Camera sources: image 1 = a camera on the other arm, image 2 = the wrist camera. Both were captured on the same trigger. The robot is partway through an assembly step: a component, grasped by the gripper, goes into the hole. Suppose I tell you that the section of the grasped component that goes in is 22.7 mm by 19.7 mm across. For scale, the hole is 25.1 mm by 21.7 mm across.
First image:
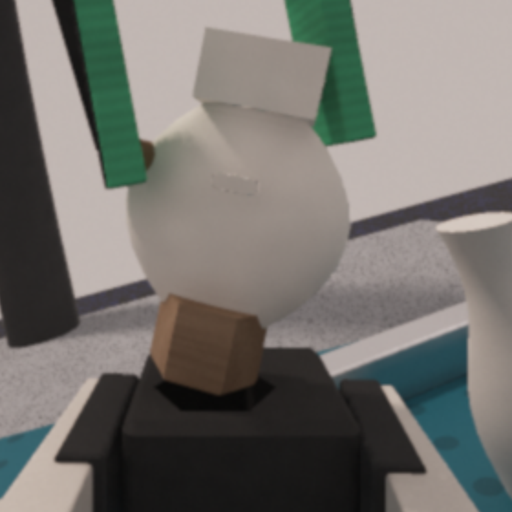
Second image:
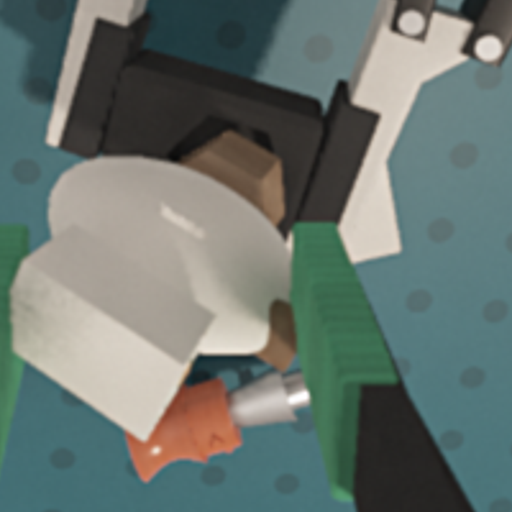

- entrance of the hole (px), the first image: [215, 387]
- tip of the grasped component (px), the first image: [201, 370]
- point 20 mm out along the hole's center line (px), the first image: [215, 288]
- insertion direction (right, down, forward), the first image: [-0.01, 1.00, -0.03]
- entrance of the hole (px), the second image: [224, 171]
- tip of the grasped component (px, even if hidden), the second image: [235, 182]
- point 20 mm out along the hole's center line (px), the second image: [212, 212]
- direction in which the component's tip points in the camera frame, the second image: [0.38, -0.19, 0.90]
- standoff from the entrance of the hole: 3.3 mm
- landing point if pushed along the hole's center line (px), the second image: [237, 176]
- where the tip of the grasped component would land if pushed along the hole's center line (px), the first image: [201, 386]
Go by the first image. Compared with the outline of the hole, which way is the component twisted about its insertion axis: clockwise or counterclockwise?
It's twisted clockwise.
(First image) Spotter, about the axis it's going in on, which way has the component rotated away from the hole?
Clockwise
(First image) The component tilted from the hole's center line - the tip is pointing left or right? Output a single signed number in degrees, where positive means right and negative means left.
-11.6
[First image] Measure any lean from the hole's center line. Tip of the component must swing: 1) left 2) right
2
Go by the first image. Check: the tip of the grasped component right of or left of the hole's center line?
left
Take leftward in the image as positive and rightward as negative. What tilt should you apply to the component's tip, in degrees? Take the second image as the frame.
11.6°
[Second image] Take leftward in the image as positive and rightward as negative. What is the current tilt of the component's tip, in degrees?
-11.6°
